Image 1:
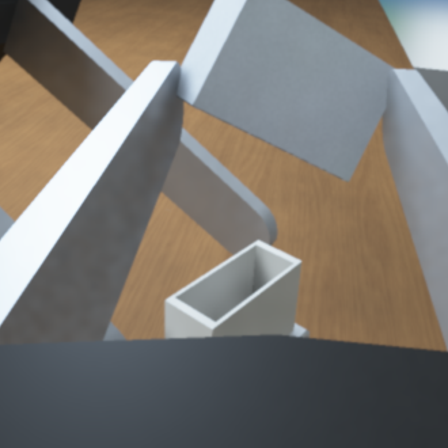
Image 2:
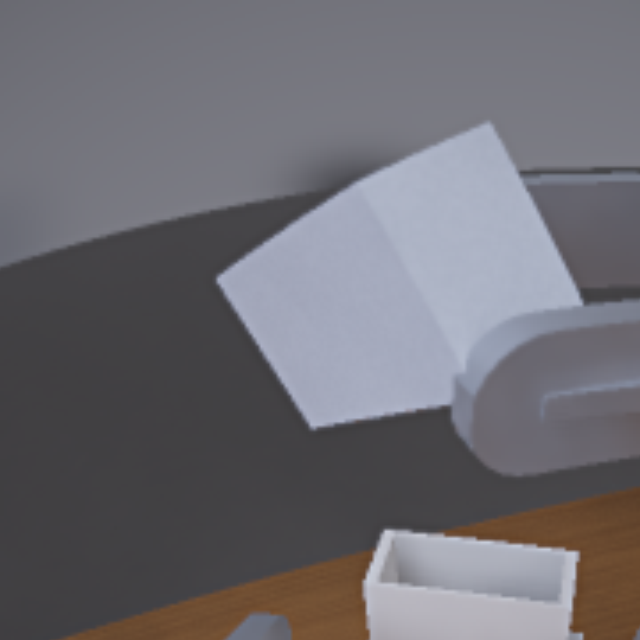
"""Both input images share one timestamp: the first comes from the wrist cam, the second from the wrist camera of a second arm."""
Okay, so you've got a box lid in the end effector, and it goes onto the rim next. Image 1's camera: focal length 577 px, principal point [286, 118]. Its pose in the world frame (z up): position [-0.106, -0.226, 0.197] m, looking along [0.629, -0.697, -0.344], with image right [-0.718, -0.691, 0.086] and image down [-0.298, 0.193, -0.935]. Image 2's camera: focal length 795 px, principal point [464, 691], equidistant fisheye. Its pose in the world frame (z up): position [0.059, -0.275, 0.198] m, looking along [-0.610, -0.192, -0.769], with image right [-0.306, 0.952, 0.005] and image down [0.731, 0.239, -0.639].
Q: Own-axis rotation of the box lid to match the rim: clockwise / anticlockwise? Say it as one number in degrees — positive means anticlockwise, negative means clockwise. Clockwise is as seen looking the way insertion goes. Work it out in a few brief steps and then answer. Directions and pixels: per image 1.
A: Across its lower end, its midline runs from [179, 98] to [326, 170]
Matched to the rim, that would run from [207, 114] to [296, 154]
So it's rolled about 34° clockwise
Answer: 34

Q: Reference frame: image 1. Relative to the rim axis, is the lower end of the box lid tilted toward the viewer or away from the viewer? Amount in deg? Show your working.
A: If it were straight, the box lid would be seen about 68° from end-on
It's seen about 88° from end-on
Its top leans 88 - 68 = 20° away from the viewer, so its lower end points toward the viewer
Answer: 20° toward

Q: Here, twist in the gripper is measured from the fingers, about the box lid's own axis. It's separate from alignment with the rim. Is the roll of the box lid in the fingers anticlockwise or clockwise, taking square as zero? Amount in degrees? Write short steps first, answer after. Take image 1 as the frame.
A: Across its lower end, its midline runs from [179, 98] to [326, 170]
Square in the fingers, that would run from [178, 96] to [337, 177]
So it's rolled about 26° anticlockwise
Answer: 26° anticlockwise

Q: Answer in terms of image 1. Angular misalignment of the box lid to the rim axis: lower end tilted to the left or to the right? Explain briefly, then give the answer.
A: Lower end at [257, 136]
20 mm back along its center line: [301, 51]
If it were straight, that would be at [264, 43]
The difference has a component of 38.0 px to the right
At about 4.91 px/mm, that's 38.0 / 4.91 = 7.7 mm
Its top leans asin(7.7 / 20) = 23° that way, so its lower end points to the left
Answer: Left

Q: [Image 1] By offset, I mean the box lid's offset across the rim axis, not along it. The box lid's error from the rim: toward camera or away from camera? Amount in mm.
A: Away from camera, 4.4 mm.

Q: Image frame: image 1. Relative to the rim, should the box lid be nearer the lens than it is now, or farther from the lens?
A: Nearer

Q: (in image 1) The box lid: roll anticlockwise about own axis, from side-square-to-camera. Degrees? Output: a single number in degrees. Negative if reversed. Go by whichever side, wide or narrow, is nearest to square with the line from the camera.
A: 24
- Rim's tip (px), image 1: [238, 279]
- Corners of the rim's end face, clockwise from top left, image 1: [165, 300], [258, 240], [301, 261], [212, 329]
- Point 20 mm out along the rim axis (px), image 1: [243, 199]
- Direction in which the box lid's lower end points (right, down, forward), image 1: [-0.45, 0.89, -0.02]
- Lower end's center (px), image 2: [437, 376]
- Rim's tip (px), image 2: [473, 566]
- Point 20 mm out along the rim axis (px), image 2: [475, 456]
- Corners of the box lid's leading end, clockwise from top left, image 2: [312, 430], [408, 359], [590, 319], [481, 402]
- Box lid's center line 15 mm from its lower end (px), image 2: [379, 274]
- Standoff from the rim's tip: 32.5 mm
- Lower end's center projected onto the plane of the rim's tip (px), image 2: [441, 567]
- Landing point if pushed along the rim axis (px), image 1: [248, 268]

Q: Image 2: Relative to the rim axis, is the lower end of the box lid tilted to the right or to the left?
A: Right
